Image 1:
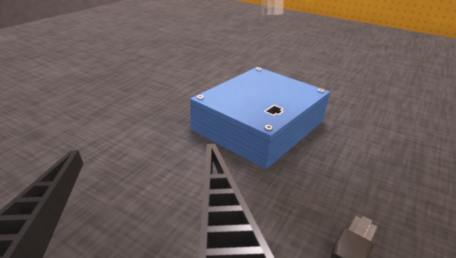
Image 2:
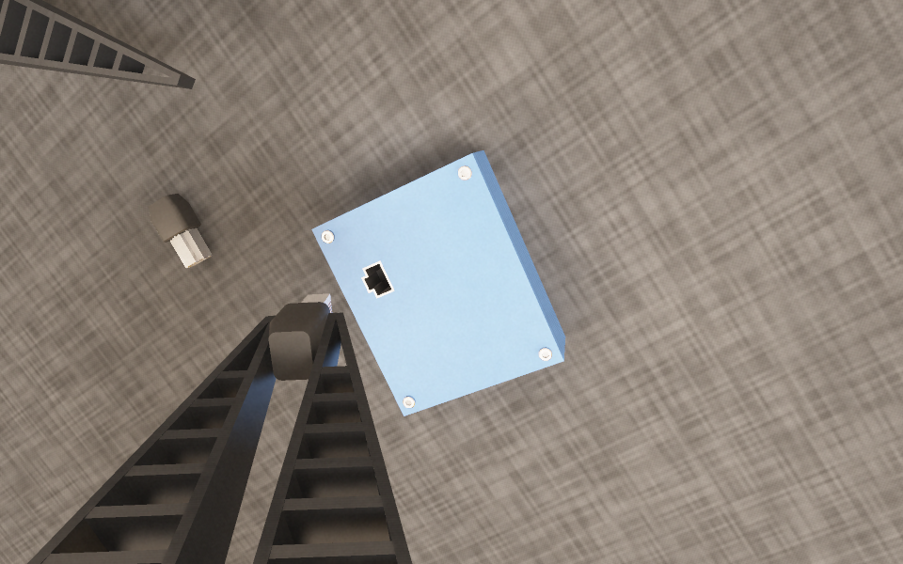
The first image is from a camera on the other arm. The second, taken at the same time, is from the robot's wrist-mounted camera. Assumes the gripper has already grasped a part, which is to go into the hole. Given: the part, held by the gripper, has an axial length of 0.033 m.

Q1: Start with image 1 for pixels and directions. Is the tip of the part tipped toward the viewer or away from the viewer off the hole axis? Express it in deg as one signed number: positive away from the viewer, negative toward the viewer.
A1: -10
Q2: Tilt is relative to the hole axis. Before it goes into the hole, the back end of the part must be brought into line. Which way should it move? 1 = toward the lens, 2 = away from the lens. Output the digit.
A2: 1
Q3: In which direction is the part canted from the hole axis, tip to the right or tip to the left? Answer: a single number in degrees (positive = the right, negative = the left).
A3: 6
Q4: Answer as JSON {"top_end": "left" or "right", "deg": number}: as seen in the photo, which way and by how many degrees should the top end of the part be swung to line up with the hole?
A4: {"top_end": "right", "deg": 6}
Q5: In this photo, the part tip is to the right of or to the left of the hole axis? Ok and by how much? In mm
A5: left, 9 mm
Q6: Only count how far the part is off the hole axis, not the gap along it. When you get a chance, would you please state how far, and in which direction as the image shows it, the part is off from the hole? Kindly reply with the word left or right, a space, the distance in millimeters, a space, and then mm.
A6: left 9 mm
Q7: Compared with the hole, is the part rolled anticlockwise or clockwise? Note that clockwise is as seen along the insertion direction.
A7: clockwise
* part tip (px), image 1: (272, 14)
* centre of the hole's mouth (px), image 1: (273, 110)
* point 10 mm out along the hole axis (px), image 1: (275, 97)
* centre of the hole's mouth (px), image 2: (378, 279)
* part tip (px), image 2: (321, 312)
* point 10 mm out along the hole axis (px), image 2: (370, 286)
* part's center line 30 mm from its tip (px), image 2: (294, 351)
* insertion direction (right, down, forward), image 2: [0.20, -0.25, 0.95]
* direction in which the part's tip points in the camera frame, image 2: [0.01, -0.27, 0.96]
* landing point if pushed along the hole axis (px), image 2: (390, 262)
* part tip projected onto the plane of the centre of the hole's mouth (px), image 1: (261, 108)
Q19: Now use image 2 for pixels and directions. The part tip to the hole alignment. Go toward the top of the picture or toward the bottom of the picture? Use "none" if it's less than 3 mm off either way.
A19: down
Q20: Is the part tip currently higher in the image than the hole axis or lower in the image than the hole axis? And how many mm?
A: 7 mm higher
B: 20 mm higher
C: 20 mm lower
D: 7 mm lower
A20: A
